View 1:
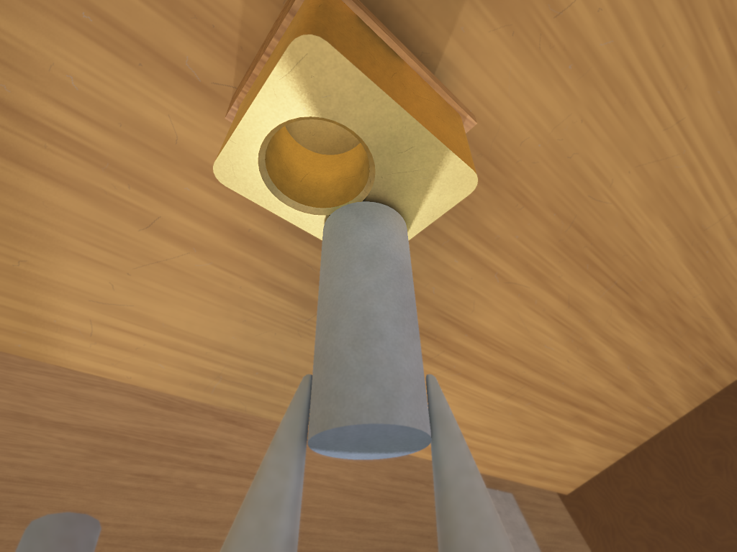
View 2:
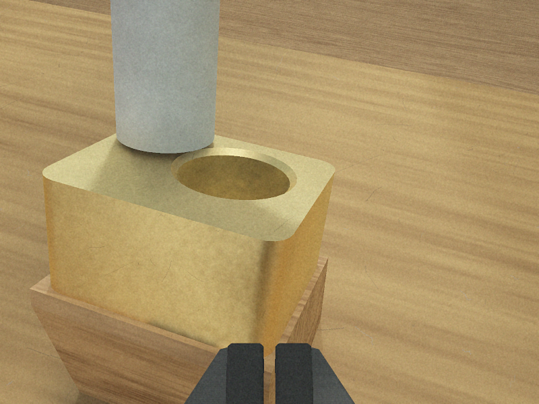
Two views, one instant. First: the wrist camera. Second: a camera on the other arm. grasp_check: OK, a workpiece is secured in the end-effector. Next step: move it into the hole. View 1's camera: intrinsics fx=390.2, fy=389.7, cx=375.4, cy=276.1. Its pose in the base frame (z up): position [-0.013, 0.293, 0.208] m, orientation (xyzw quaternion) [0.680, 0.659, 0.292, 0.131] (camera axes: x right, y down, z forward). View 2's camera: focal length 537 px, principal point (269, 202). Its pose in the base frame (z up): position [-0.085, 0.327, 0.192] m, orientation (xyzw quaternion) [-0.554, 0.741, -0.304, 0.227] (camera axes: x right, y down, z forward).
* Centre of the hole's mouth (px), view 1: (317, 171)
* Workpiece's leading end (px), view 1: (365, 233)
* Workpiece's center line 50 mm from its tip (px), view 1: (367, 355)
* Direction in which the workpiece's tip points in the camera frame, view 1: [-0.03, -0.78, 0.62]
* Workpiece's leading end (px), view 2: (166, 135)
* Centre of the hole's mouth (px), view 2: (234, 171)
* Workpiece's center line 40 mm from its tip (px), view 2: (165, 5)
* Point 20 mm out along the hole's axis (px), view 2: (241, 106)
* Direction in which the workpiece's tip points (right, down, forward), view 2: [-0.08, 0.89, 0.44]
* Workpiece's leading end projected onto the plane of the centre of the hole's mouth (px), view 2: (166, 140)
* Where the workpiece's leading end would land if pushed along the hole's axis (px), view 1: (365, 230)
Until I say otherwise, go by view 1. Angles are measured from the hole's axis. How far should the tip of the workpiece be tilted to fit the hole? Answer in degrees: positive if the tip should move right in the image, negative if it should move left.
+2.0°
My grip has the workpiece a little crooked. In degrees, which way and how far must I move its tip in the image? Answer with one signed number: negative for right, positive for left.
-2.0°
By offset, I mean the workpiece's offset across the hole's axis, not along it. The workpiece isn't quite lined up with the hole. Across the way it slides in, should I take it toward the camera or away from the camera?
toward
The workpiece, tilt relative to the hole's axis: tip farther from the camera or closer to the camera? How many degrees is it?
Closer, 0.6°
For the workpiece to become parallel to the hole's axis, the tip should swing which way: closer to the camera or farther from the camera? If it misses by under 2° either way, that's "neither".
neither
